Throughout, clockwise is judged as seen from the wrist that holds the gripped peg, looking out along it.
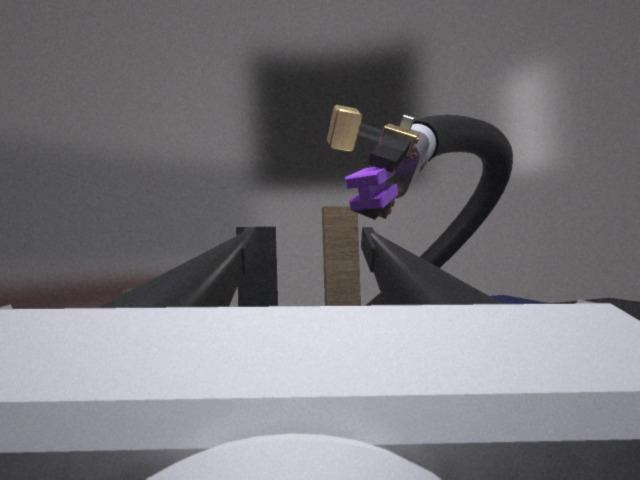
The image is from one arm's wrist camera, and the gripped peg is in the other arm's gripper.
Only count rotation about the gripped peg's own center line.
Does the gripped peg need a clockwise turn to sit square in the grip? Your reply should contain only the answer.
no
